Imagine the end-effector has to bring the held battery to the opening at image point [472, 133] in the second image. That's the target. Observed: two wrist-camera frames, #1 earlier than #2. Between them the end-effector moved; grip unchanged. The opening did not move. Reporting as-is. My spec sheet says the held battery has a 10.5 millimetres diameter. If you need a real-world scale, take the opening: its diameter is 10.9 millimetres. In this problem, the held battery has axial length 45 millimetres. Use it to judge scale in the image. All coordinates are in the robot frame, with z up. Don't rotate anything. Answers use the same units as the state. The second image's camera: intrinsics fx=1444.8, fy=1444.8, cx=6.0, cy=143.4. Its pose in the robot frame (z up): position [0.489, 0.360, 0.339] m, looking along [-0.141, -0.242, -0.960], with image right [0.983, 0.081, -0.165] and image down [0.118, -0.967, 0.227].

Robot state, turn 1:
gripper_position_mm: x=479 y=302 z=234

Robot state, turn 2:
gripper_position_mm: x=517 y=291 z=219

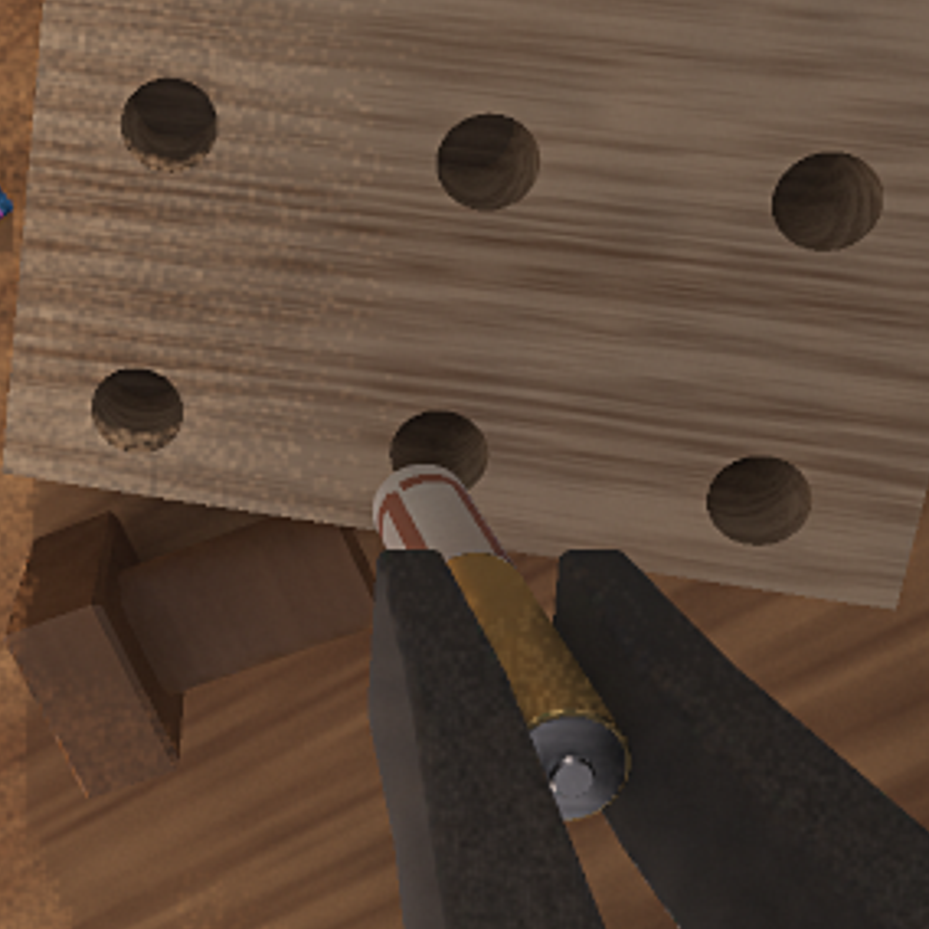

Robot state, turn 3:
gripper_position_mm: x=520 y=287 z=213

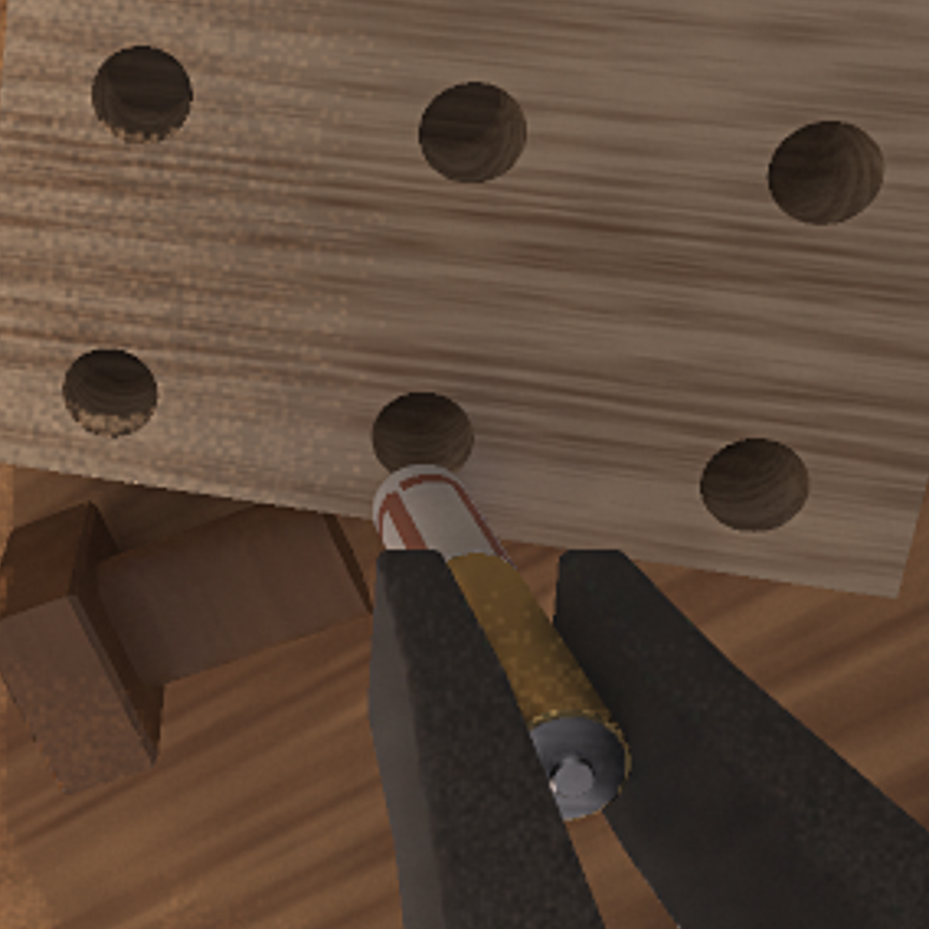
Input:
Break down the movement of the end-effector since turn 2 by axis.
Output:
x=3 y=-4 z=-6
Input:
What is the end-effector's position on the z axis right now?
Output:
213
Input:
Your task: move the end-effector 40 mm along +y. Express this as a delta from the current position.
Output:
x=0 y=40 z=0
